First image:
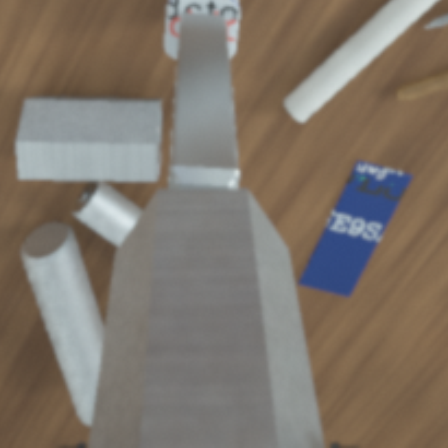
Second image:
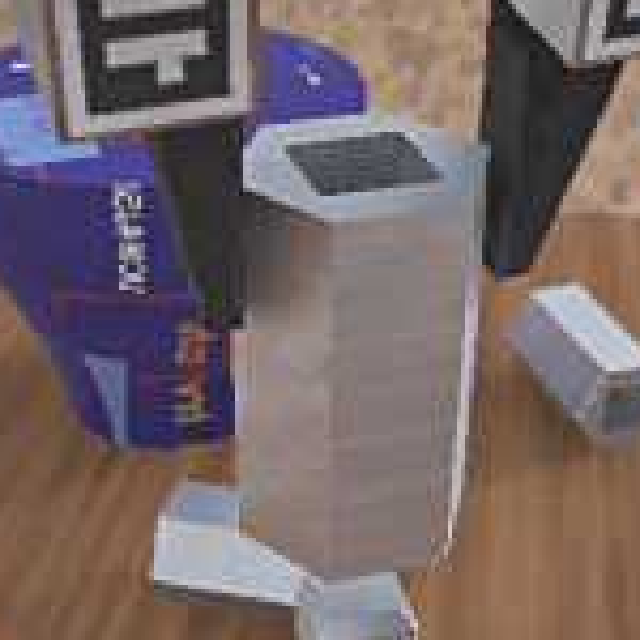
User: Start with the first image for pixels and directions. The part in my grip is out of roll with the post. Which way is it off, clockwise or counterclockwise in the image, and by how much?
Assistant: Counterclockwise, by 4°.

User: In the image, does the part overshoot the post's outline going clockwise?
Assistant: No.

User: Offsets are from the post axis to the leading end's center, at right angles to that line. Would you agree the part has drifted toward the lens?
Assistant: Yes

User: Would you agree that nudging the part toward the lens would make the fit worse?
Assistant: Yes
